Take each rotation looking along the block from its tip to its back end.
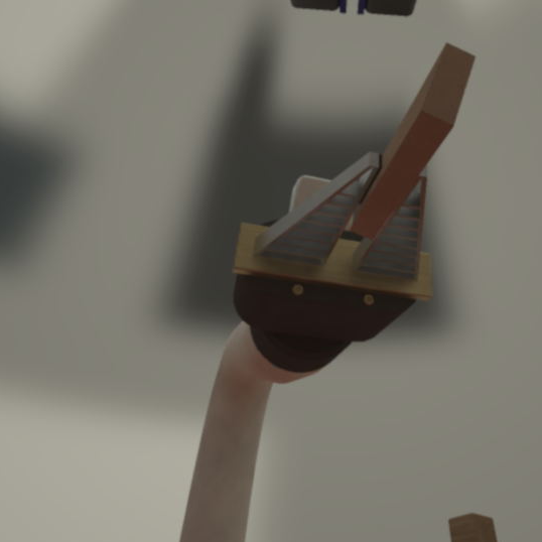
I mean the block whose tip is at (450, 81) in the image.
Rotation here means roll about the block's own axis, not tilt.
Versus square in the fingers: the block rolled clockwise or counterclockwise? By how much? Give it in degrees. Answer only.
Clockwise, 17 degrees

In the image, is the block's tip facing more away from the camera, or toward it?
Toward
